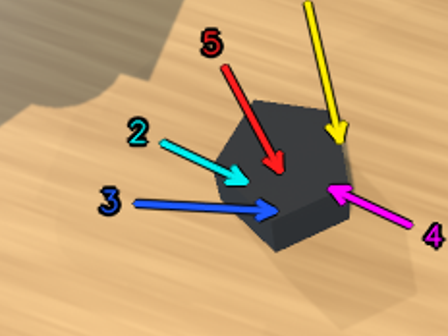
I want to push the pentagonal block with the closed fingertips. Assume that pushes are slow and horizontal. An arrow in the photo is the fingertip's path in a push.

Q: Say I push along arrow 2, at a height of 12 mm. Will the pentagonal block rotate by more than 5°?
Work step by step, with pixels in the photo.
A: The push goes from (163, 143) to (244, 181).
In the photo, it goes mostly right.
The center of mass is at (286, 173).
The push's line passes below the center of mass.
Pushing right, below the center of mass, turns it counterclockwise.
Answer: Yes
